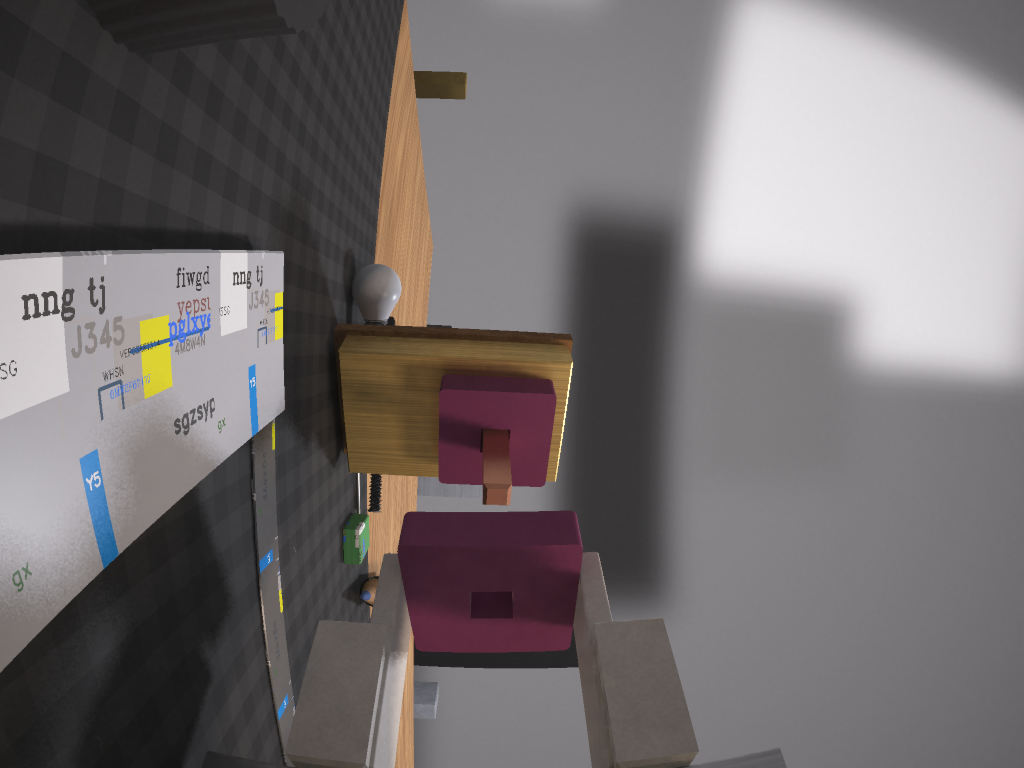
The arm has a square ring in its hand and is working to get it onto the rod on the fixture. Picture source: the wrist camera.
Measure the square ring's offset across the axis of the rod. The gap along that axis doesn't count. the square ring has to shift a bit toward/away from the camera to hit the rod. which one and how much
away, 5.9 mm

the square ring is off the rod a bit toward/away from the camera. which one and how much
toward, 5.9 mm

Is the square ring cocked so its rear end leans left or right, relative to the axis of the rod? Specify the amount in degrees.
left, 1°

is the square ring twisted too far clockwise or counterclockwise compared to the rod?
counterclockwise

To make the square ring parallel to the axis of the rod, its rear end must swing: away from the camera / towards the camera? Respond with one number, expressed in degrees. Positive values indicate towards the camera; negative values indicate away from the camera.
0

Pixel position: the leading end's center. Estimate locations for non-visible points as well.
(491, 570)

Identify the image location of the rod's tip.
(497, 497)

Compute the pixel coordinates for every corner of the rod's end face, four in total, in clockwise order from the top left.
(487, 488), (507, 489), (506, 505), (486, 504)

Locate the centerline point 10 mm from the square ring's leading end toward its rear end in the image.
(491, 597)

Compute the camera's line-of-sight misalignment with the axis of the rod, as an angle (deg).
39°

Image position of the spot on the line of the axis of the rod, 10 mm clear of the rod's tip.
(497, 516)

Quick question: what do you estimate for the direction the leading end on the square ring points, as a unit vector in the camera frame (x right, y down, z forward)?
[-0.03, -0.46, 0.89]

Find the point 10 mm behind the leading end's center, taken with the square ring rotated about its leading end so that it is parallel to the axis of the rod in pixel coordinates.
(492, 597)

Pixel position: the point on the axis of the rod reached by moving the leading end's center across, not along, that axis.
(500, 583)

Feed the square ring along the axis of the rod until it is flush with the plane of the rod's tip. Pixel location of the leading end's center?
(489, 483)
